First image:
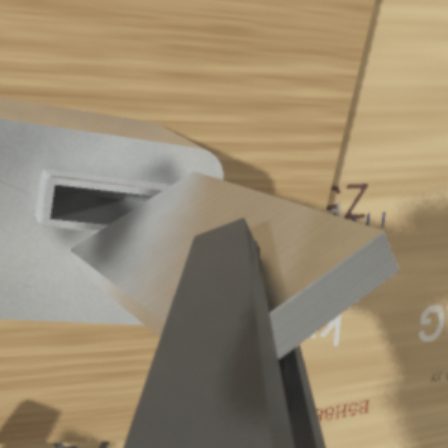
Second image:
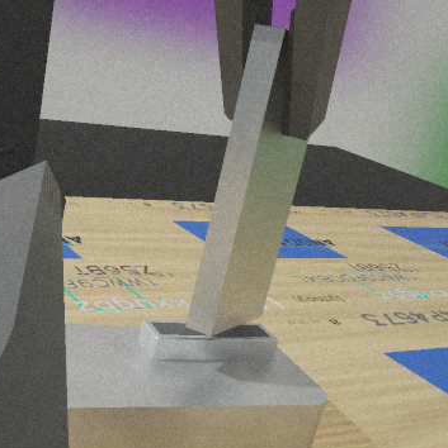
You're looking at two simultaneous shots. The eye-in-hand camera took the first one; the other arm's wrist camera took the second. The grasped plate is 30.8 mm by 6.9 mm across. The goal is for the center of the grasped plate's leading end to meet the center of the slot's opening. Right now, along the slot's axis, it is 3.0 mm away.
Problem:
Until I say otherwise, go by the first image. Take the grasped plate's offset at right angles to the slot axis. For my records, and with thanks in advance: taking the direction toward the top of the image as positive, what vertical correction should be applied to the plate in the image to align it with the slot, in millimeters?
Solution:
+2 mm

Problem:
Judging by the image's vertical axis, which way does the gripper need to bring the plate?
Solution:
Up

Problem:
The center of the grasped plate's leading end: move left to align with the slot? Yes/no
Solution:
Yes

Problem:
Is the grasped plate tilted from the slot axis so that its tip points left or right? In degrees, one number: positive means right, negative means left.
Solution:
-4

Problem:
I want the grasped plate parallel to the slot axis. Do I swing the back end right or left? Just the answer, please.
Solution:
Left

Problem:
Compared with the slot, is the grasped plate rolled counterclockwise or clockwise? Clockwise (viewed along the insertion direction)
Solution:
Counterclockwise

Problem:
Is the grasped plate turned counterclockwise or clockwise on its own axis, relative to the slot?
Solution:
Counterclockwise

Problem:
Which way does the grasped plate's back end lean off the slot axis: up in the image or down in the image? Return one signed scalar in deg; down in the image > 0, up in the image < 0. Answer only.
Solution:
-5

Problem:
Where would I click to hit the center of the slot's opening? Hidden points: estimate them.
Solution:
(127, 210)

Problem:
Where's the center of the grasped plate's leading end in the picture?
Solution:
(140, 223)

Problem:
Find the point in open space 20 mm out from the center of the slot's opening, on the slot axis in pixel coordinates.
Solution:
(156, 237)

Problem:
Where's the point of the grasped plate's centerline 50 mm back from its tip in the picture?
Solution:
(252, 281)

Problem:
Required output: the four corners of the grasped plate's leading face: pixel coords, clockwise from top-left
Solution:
(69, 249), (193, 171), (207, 198), (86, 277)

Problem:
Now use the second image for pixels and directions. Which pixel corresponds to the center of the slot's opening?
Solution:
(211, 329)

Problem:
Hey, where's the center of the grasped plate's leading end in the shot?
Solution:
(225, 322)

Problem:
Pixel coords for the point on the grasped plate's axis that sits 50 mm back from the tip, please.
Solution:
(276, 117)

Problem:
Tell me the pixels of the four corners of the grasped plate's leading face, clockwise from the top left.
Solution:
(185, 327), (238, 310), (261, 317), (210, 336)

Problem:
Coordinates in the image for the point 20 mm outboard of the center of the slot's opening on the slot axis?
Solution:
(230, 255)

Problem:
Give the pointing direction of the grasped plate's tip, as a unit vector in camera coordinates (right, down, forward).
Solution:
[-0.19, 0.92, 0.36]

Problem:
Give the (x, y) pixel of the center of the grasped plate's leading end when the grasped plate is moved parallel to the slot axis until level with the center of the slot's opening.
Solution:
(222, 333)

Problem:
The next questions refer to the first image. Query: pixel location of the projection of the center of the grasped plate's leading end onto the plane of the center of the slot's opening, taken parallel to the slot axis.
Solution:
(136, 219)

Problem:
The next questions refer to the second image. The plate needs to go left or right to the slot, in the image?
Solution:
Left

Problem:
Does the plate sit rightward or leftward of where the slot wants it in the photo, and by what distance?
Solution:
Rightward, 3 mm
